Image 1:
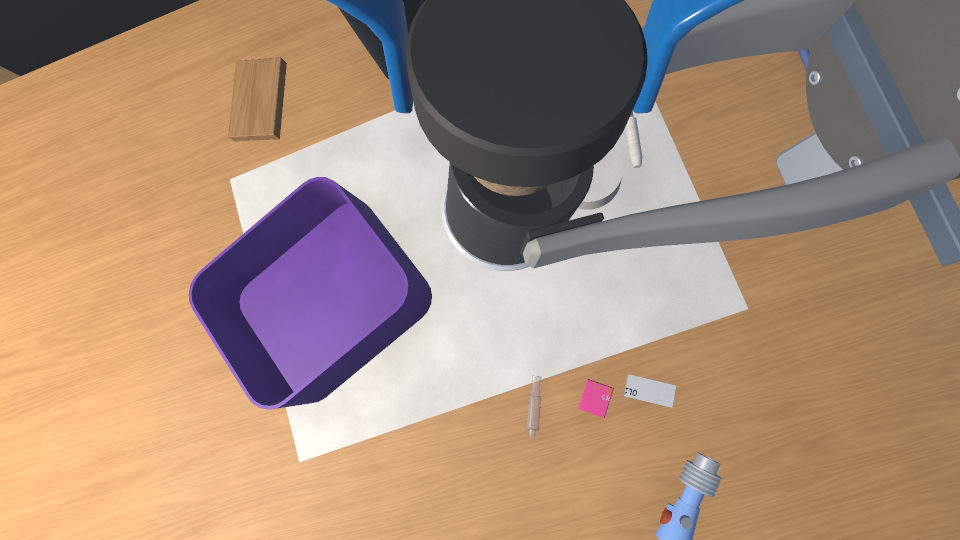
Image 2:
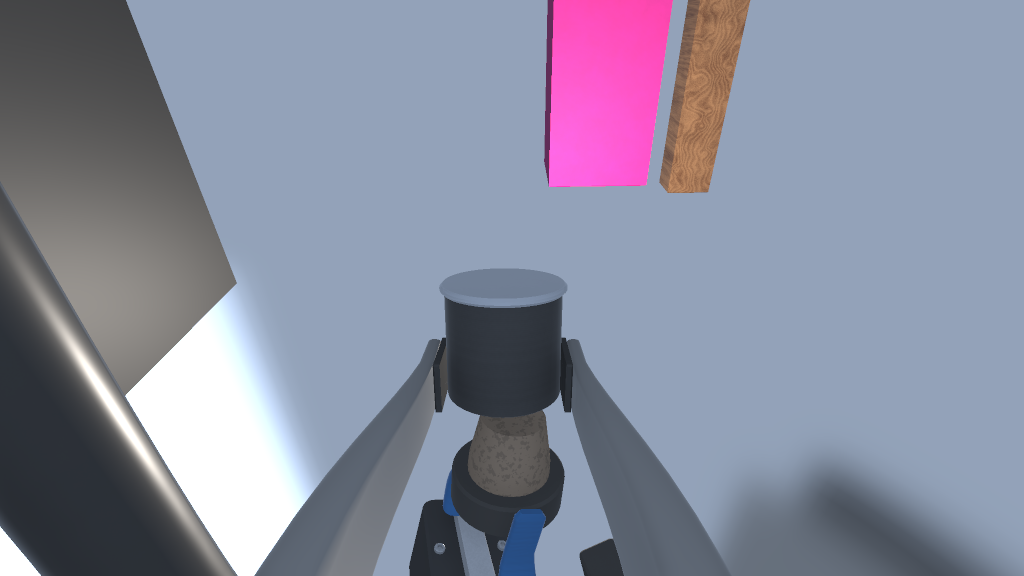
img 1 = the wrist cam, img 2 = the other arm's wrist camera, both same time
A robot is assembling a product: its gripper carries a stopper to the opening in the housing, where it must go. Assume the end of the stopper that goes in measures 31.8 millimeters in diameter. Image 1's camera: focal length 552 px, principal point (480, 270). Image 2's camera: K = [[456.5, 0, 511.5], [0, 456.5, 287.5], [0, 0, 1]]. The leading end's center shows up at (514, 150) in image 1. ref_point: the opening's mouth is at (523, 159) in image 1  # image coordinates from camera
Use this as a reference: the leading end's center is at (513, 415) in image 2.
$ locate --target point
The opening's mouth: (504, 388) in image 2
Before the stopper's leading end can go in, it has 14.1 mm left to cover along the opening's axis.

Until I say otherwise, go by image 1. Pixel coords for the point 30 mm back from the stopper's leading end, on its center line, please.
(524, 70)

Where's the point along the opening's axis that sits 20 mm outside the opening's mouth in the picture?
(536, 121)

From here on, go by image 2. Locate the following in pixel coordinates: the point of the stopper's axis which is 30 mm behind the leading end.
(507, 479)

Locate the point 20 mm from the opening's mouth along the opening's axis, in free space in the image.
(504, 437)

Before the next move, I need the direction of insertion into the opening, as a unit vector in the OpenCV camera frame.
[0.00, -0.97, -0.26]

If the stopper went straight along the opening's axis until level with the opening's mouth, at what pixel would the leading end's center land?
(513, 381)

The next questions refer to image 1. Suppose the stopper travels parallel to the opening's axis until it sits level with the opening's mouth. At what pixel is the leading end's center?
(506, 174)

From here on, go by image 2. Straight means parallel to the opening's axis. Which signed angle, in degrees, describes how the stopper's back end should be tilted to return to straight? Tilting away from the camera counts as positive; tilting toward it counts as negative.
-4°

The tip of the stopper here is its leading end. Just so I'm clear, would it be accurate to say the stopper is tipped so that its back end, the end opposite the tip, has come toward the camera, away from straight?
No

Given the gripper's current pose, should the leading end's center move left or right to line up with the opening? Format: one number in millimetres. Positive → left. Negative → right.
3

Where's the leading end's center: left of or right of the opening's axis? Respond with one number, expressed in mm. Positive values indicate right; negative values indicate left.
3

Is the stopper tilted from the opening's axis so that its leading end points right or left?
right

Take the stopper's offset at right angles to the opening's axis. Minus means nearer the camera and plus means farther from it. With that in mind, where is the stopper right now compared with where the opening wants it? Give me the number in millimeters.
+6 mm

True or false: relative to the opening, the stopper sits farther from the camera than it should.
True
